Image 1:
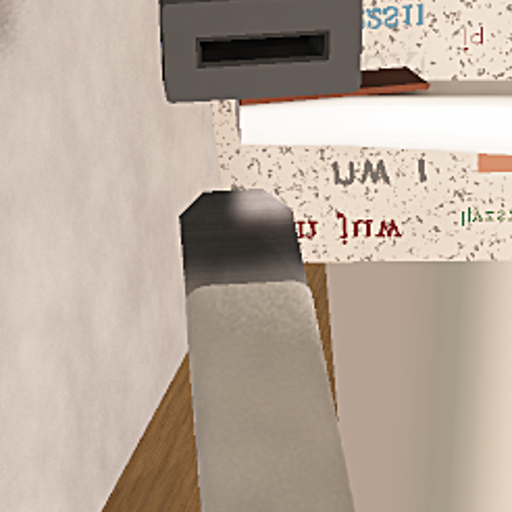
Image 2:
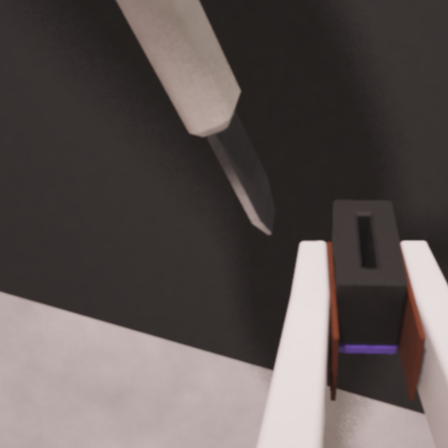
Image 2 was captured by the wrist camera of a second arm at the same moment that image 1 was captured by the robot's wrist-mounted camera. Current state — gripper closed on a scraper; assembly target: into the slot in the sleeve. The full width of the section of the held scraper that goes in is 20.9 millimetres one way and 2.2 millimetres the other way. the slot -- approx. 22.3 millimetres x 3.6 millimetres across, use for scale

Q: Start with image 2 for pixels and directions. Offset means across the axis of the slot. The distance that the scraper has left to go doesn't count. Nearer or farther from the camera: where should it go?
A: nearer
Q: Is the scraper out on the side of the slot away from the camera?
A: Yes
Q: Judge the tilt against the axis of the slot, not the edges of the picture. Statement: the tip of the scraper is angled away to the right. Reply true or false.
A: true
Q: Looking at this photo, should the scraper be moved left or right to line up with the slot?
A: It should be moved right.
